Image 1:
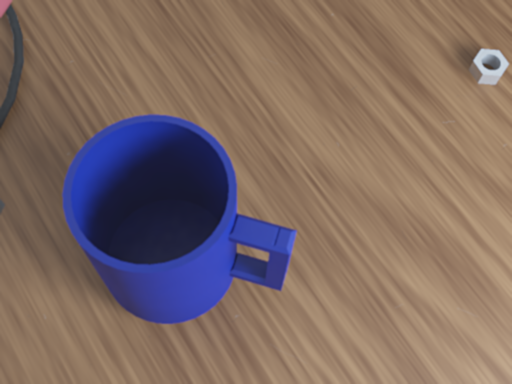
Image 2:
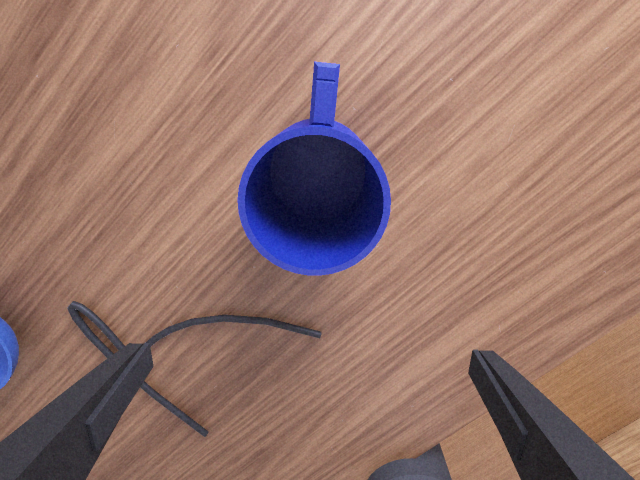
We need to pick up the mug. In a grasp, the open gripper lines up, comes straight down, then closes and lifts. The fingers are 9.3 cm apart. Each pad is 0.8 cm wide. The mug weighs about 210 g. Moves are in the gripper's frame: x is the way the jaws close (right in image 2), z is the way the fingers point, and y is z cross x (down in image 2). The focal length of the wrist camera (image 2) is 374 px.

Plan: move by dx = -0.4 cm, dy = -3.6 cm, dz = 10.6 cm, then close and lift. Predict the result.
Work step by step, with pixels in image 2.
Open fingertips: (223, 168) and (400, 171)
Their height above the table: 7.2 cm
Way in: clear.
The fingers overlap it by 2.1 cm from their tips.
Width at the pads: 7.0 cm
Once gripped, the pads press on it about 20° from head-on.
Weight: about 210 g
Center of mass: (317, 173), 0.8 cm horizontally from the middle of where it's gripped
The pads can hold that.
Answer: It's held firmly, and lifts cleanly.
